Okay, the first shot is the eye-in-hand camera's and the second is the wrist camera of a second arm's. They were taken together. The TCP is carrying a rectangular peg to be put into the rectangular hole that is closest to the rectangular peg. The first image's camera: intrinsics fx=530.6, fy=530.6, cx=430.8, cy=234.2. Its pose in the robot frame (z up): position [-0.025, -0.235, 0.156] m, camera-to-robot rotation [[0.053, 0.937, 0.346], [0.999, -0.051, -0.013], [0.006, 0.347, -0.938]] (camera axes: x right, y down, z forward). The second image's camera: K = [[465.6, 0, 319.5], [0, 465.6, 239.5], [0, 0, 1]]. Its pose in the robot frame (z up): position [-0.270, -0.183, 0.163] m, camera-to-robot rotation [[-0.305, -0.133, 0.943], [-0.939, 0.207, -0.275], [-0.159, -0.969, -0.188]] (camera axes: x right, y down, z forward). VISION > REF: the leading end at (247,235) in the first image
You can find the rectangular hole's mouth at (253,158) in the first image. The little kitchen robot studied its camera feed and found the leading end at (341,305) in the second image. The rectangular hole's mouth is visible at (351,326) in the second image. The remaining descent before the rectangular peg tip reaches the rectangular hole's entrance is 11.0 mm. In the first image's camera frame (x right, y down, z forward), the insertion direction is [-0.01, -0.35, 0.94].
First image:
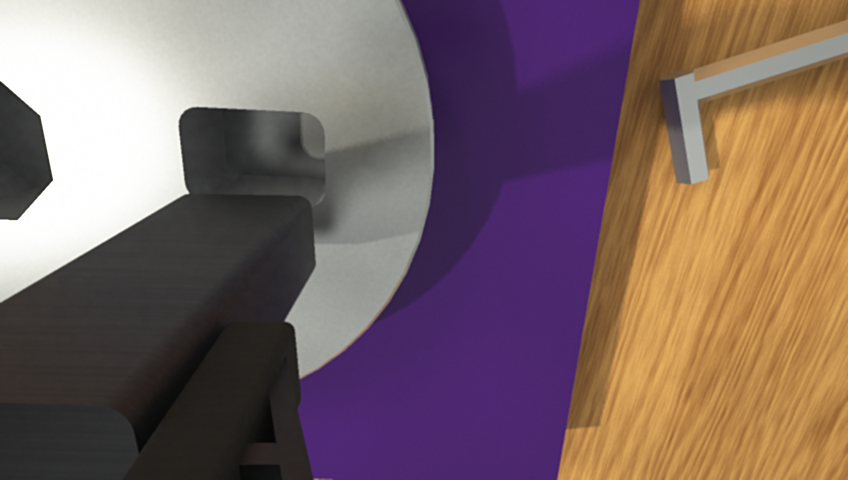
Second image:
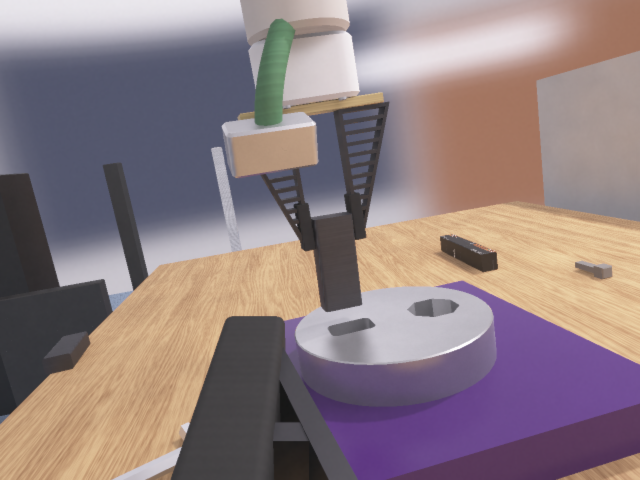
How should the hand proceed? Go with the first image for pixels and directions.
Turn the rectangular peg 2° clockwise, as seen from its rear end. Move the rectangular peg 12 mm toward the top of the picture. Then slide it straight in.
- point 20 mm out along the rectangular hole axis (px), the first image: (216,184)
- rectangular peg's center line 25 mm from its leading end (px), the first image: (187,294)
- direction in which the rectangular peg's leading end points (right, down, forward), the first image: [0.03, -0.34, 0.94]
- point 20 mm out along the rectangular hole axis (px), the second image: (346,296)
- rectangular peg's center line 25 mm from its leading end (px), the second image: (336,268)
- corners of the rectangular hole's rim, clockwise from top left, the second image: (326,326), (367,316), (377,326), (332,337)
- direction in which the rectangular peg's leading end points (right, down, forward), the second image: [0.13, 0.98, 0.18]
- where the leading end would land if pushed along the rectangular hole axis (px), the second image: (343,320)
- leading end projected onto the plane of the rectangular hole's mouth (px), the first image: (264,216)
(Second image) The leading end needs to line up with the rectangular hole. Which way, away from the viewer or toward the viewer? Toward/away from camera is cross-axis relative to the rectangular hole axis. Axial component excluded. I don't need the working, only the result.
toward
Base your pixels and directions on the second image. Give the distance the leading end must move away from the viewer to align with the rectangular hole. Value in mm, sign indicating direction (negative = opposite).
-12
